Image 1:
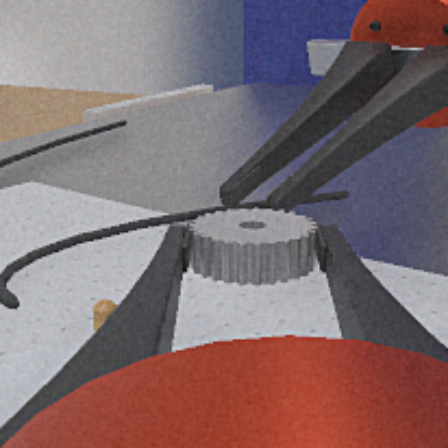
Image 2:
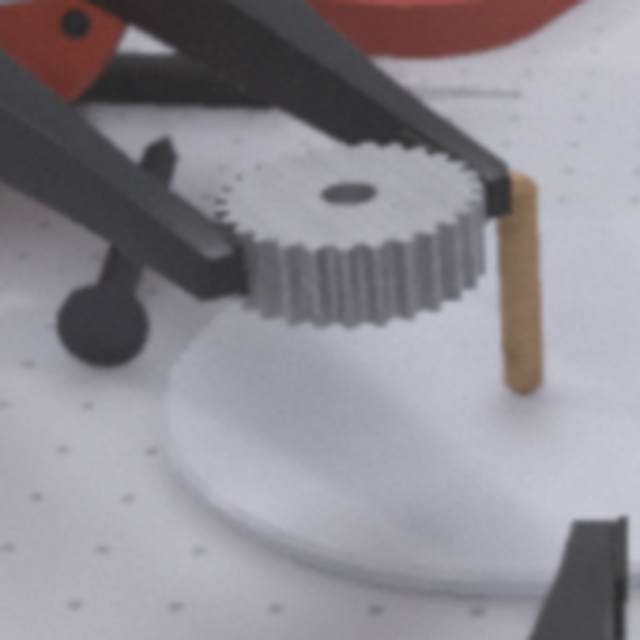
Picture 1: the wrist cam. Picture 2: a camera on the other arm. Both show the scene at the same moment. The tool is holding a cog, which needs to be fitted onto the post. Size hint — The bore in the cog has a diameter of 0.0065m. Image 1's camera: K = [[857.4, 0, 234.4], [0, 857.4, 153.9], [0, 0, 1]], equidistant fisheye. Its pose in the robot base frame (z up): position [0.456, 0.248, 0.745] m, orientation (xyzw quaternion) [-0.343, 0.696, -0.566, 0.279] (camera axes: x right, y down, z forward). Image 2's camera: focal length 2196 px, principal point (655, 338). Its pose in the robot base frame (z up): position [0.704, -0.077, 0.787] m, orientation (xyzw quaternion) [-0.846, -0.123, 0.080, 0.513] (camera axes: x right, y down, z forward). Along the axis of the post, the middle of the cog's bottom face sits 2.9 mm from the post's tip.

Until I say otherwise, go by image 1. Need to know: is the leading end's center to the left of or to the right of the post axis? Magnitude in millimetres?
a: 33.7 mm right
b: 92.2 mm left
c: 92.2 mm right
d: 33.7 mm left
a
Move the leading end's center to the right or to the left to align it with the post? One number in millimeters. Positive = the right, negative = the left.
-33.7
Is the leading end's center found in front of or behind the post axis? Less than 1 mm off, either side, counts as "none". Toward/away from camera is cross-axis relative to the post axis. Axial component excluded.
Behind
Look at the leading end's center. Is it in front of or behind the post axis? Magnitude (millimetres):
Behind, 15.5 mm
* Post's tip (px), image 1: (105, 301)
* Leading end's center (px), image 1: (252, 263)
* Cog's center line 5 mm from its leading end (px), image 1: (252, 243)
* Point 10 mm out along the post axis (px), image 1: (103, 258)
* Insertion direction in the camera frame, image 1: [0.00, 0.98, 0.20]
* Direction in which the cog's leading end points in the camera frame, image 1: [0.00, 0.98, 0.20]
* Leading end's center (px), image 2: (355, 270)
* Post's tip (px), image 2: (515, 176)
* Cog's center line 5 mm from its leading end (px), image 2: (352, 230)
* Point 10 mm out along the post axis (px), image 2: (512, 103)
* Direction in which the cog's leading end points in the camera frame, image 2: [0.01, 0.89, 0.46]
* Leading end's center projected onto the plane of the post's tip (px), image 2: (357, 293)
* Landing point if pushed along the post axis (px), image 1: (252, 275)
